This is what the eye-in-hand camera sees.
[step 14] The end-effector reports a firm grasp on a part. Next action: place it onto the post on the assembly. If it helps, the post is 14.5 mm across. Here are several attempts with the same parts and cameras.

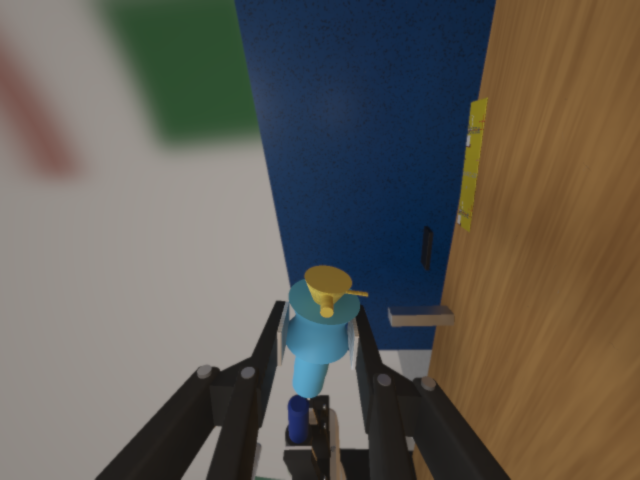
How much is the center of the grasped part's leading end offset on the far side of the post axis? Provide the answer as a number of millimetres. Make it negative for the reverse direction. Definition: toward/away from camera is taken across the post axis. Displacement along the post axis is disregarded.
-1

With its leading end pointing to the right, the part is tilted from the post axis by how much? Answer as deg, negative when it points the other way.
-7

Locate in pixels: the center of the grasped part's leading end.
(307, 382)

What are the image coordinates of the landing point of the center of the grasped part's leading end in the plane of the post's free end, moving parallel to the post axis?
(307, 404)

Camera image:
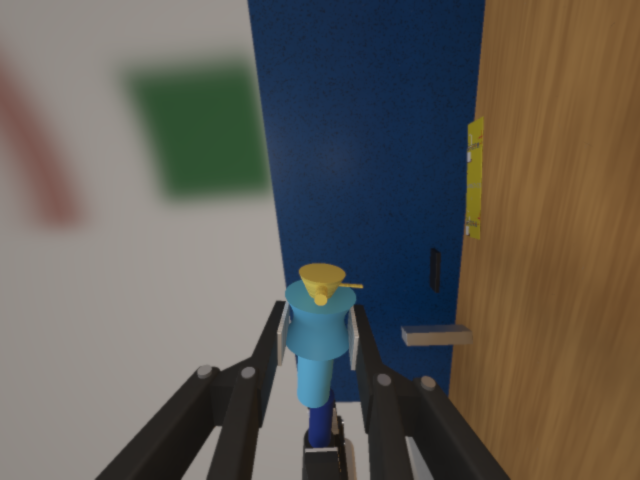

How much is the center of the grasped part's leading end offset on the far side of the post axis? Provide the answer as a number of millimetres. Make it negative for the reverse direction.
-2

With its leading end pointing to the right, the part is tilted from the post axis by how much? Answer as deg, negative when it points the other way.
-1

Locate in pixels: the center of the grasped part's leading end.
(313, 393)

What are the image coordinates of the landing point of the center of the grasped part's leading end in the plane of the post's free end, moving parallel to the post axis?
(313, 394)

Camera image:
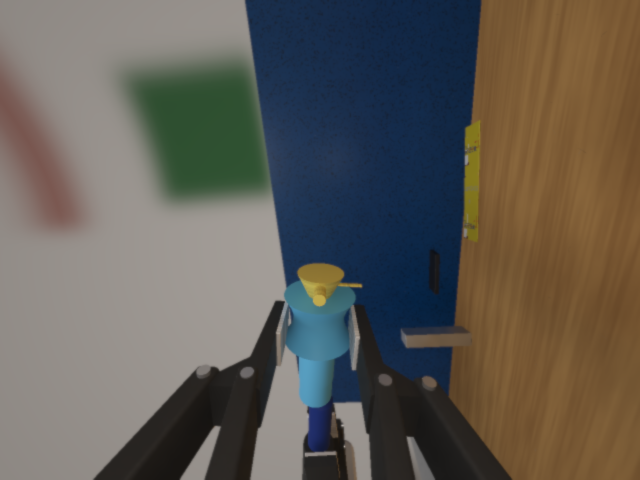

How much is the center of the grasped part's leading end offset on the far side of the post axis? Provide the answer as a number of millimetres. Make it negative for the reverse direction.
-3

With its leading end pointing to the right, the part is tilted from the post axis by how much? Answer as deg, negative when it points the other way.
0

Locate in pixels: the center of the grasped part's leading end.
(315, 392)

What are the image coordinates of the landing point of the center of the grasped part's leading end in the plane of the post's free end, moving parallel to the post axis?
(314, 400)

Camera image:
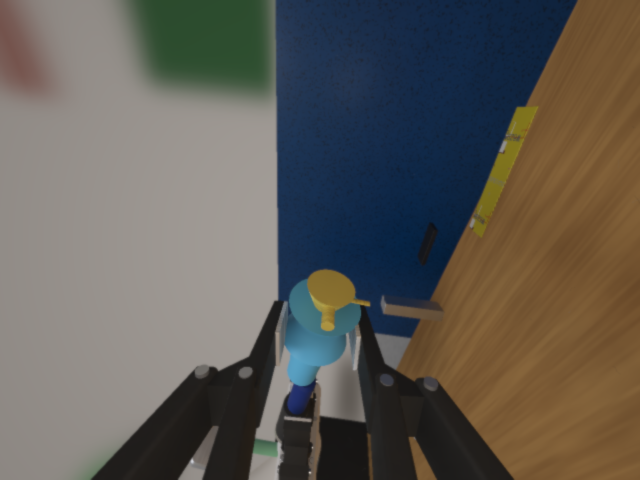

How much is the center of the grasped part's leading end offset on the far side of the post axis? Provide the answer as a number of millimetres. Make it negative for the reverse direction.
-2

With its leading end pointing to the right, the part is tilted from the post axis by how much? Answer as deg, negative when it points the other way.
0

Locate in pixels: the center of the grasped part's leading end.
(301, 370)

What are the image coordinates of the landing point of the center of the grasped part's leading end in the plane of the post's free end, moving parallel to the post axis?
(298, 379)

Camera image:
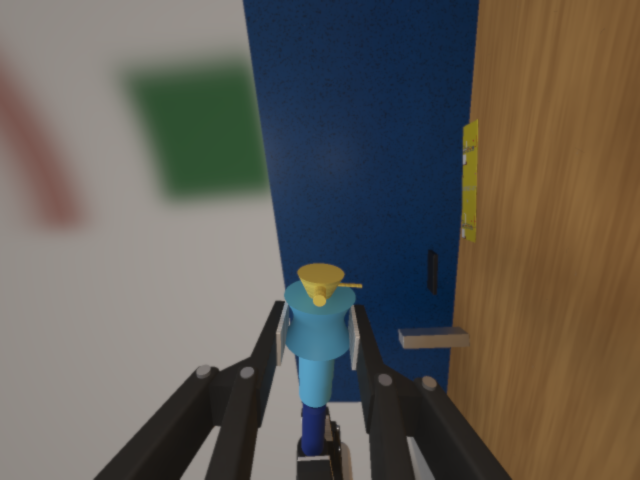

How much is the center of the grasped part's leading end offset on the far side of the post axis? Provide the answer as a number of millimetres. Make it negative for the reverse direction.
0

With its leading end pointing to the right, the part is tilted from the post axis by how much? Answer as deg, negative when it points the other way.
0

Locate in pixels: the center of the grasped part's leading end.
(315, 392)

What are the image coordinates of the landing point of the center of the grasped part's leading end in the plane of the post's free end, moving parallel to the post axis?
(314, 400)

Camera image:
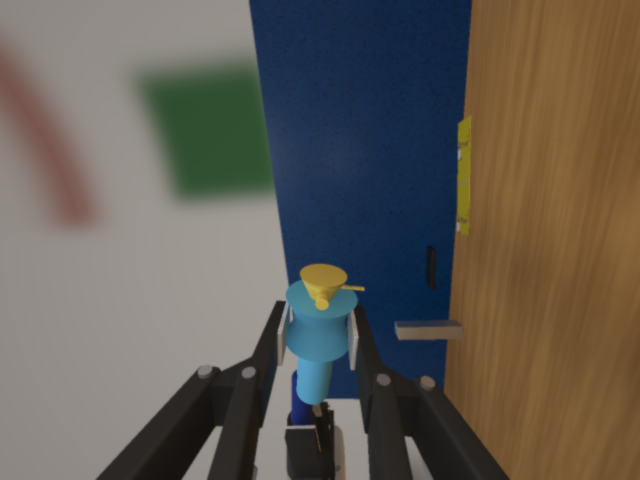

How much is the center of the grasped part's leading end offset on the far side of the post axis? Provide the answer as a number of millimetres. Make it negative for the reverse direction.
-12

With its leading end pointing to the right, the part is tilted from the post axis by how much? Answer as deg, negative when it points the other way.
-2

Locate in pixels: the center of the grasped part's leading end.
(312, 389)

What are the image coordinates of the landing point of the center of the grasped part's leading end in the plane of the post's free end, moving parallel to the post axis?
(312, 390)

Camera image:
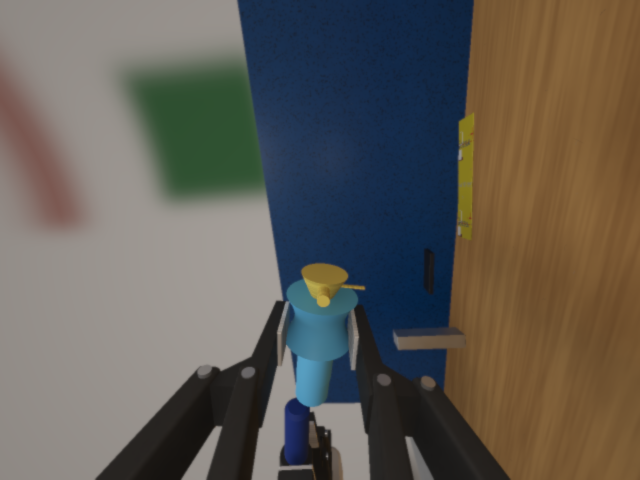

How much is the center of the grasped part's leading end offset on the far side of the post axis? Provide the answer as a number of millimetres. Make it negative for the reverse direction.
+7

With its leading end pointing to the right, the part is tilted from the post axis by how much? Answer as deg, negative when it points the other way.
-3

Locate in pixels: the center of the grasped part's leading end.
(311, 392)

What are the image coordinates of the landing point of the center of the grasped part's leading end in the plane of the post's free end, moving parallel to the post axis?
(311, 394)

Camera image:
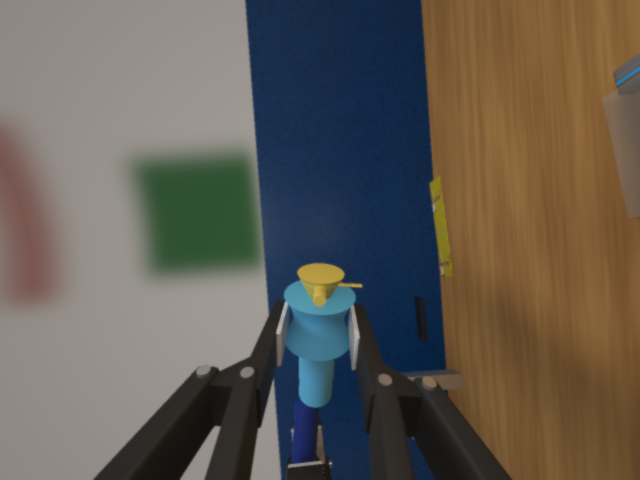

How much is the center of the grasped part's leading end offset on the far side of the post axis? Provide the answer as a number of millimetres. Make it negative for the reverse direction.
0

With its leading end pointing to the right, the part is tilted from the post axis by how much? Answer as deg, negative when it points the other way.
+1

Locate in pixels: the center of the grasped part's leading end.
(315, 392)

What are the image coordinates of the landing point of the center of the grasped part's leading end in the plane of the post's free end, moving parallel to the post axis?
(314, 397)
